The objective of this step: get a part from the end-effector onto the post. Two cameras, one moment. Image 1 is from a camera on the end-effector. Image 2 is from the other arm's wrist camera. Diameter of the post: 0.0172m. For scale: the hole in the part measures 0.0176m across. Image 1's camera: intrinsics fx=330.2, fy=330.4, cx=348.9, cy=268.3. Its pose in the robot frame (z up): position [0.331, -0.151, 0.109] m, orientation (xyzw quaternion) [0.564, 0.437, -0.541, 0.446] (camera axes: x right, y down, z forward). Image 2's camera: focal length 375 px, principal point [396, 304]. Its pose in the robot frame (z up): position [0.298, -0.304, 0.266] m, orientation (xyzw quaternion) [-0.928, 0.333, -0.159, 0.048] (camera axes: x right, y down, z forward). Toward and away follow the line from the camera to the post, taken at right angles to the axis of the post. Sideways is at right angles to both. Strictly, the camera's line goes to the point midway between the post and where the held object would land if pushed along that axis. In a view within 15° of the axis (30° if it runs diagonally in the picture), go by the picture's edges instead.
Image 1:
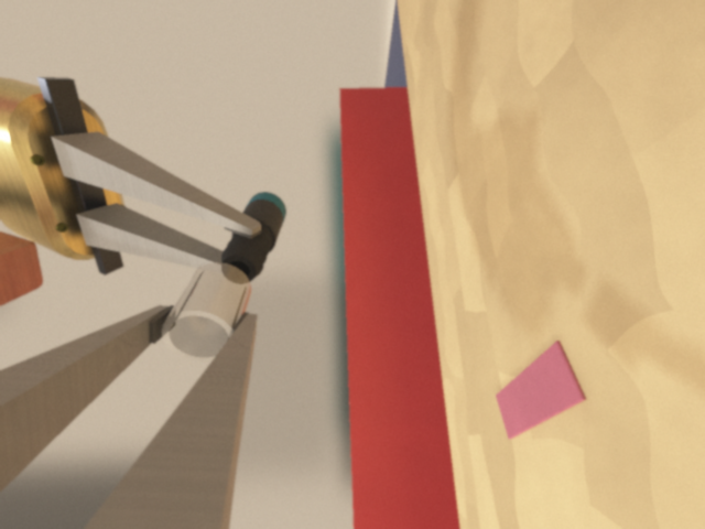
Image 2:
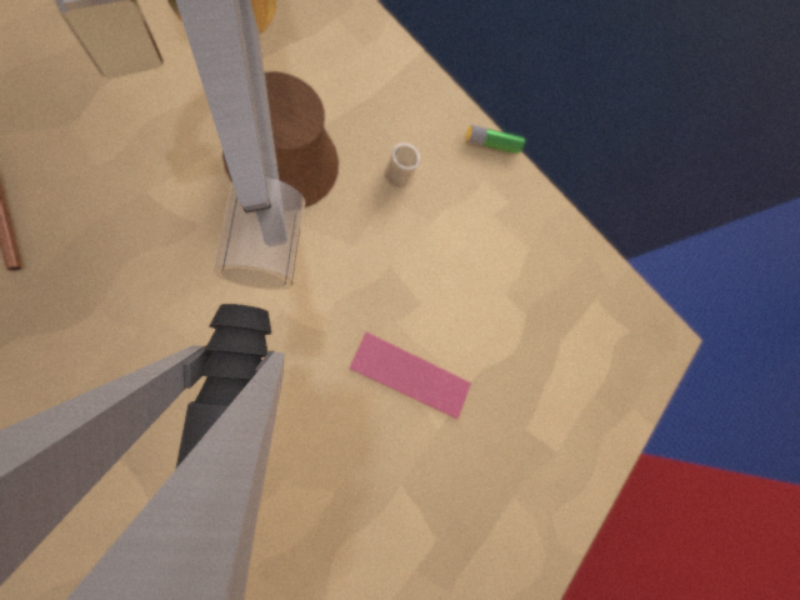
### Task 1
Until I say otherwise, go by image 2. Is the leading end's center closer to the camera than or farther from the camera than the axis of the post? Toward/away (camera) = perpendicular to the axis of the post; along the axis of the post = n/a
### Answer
Closer
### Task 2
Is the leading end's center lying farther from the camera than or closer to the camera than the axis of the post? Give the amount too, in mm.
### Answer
5 mm closer
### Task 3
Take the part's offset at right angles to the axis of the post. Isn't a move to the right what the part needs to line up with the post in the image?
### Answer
No
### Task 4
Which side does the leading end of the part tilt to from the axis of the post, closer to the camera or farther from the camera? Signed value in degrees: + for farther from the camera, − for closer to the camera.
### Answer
-2
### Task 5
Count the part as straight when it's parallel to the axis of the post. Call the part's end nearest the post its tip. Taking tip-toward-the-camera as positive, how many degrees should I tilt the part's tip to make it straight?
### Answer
-2 degrees
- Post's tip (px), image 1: [238, 270]
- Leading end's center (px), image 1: [221, 286]
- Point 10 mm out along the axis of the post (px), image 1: [231, 285]
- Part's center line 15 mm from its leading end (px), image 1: [210, 312]
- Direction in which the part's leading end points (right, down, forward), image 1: [-0.07, -0.54, 0.84]
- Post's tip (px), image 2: [244, 308]
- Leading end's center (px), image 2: [254, 279]
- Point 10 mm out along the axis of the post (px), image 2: [250, 276]
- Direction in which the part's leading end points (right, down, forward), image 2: [-0.07, 0.96, -0.25]
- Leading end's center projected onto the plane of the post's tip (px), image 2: [249, 306]
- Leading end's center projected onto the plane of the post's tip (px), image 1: [228, 274]
